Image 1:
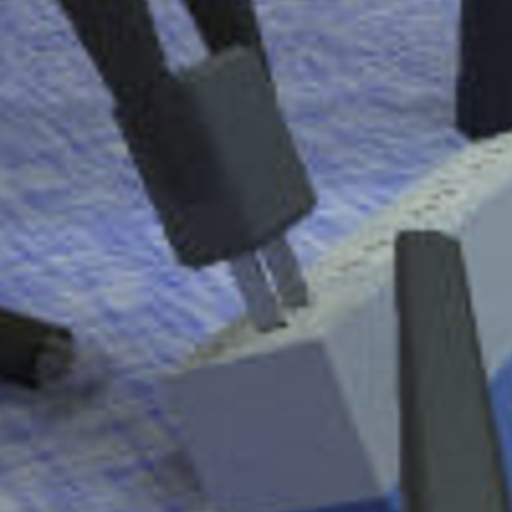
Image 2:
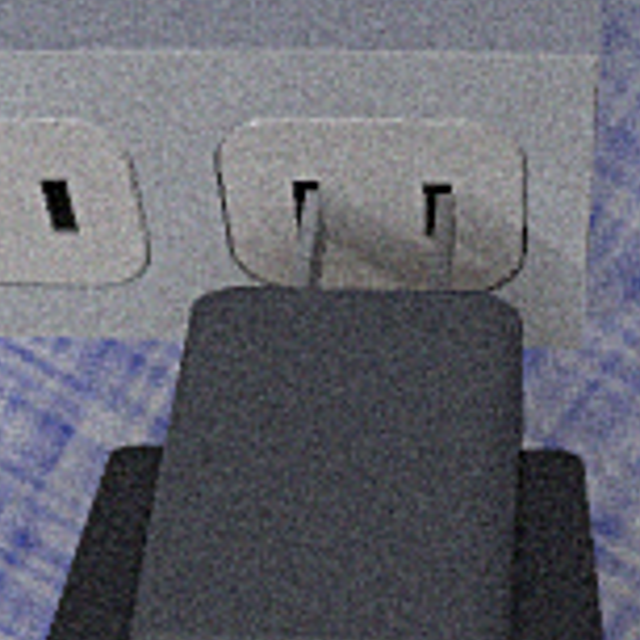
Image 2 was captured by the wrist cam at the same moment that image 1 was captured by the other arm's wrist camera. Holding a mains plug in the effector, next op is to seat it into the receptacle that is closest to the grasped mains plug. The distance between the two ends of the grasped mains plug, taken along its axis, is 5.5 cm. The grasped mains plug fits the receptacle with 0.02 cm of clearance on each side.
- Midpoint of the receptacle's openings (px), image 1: (287, 316)
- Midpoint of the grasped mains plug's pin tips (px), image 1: (285, 316)
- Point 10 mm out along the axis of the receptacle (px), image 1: (269, 272)
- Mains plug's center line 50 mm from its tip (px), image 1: (189, 91)
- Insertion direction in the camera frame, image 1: [0.36, 0.92, 0.15]
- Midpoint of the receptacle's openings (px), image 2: (373, 210)
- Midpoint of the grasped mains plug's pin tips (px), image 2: (382, 211)
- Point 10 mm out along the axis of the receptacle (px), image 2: (364, 287)
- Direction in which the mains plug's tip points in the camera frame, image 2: [0.02, -0.81, 0.58]
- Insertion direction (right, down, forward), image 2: [0.00, -0.79, 0.61]
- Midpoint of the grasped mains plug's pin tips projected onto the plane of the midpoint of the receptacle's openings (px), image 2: (382, 208)
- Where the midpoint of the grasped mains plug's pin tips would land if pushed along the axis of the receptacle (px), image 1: (286, 318)
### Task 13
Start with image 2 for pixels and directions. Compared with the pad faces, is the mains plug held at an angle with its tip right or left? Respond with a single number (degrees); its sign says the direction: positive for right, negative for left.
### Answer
+1
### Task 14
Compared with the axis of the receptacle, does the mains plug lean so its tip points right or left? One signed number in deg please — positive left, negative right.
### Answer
-1
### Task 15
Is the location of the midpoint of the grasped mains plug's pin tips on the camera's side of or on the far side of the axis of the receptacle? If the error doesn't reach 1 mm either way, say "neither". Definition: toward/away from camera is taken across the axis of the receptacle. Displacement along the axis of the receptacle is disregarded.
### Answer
neither
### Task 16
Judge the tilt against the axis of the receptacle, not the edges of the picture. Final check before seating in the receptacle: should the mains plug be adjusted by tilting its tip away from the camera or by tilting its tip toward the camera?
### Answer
It should be adjusted by tilting its tip 2° away from the camera.
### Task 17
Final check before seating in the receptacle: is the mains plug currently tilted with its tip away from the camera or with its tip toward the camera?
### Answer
It is tilted with its tip 2° toward the camera.
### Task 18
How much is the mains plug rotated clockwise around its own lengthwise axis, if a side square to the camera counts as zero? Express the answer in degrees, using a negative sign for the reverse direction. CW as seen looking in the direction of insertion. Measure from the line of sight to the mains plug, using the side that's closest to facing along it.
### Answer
-9
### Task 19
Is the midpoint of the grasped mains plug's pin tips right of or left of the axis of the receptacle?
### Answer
Right
